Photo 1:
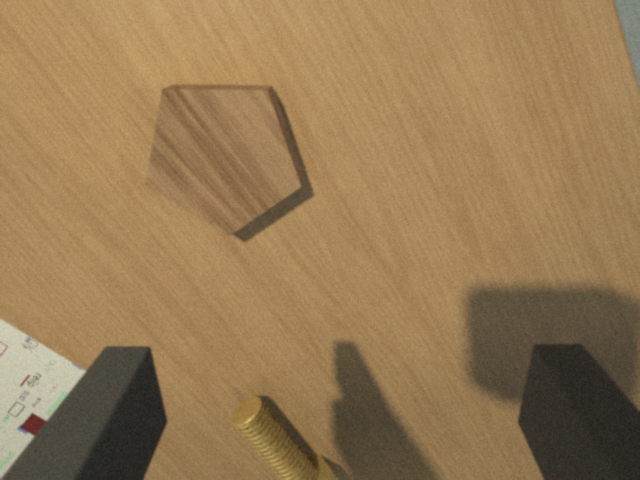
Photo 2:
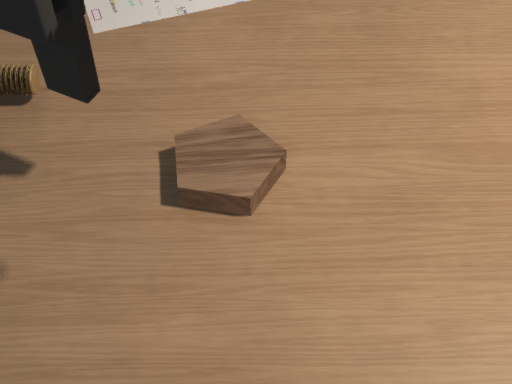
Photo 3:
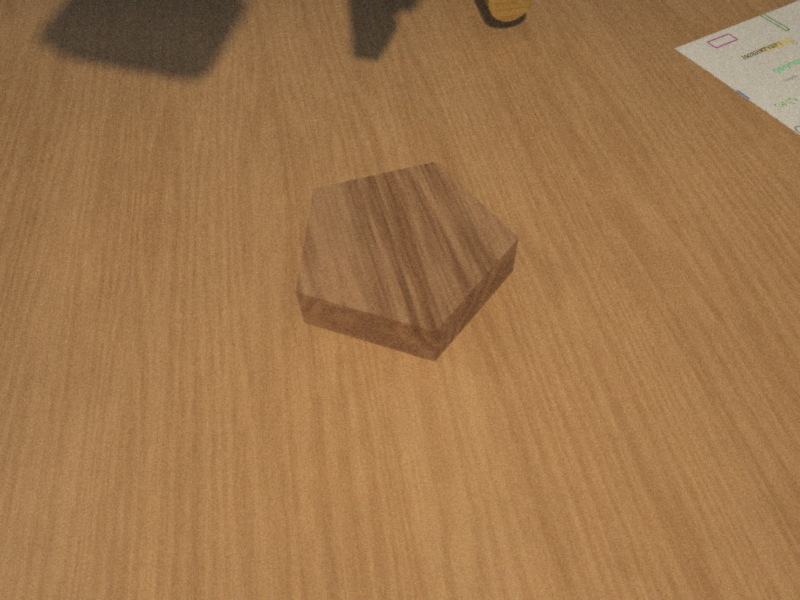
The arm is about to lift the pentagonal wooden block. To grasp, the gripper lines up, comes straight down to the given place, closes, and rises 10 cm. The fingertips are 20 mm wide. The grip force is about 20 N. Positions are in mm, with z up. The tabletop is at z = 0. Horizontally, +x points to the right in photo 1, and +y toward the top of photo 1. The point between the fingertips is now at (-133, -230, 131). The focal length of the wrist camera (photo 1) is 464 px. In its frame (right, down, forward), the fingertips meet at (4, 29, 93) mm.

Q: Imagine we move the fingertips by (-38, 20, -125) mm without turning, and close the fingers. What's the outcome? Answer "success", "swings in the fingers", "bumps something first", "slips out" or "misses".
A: bumps something first
